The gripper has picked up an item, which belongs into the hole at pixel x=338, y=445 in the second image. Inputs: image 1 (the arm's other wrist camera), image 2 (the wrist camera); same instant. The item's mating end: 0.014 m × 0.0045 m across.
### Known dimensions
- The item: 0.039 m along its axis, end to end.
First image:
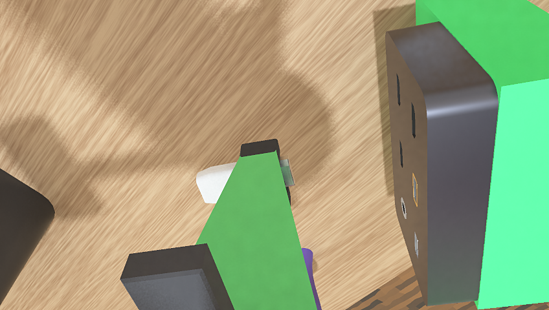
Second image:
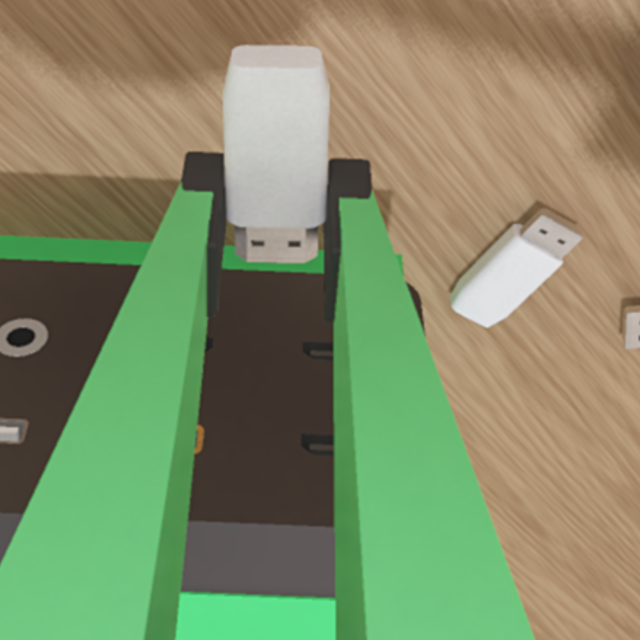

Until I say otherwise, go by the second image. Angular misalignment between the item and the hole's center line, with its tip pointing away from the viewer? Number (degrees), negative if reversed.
0

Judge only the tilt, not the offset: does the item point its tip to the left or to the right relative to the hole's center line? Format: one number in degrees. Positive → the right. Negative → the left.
2

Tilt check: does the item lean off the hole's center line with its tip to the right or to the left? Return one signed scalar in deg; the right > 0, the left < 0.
2

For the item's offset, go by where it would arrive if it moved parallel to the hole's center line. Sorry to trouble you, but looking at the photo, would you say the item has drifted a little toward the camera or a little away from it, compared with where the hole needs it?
toward

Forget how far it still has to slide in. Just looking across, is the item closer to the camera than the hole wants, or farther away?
closer

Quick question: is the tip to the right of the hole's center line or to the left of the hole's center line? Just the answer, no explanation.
Left

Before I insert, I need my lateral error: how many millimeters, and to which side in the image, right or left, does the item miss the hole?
14 mm, left
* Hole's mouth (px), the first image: [413, 121]
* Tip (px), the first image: [291, 171]
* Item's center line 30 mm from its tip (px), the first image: [222, 184]
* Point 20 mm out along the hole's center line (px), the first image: [360, 130]
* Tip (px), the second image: [276, 254]
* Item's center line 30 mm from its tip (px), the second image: [276, 107]
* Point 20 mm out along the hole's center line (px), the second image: [345, 375]
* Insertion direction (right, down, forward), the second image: [-0.05, 0.82, 0.57]
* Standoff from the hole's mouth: 50 mm
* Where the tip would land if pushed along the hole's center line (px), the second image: [267, 445]
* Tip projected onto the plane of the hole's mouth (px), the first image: [414, 152]

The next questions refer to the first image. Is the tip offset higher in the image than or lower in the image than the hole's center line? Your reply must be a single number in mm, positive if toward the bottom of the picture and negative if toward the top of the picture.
12

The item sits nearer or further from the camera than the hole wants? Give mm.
Further, 7 mm.

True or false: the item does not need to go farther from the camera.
True
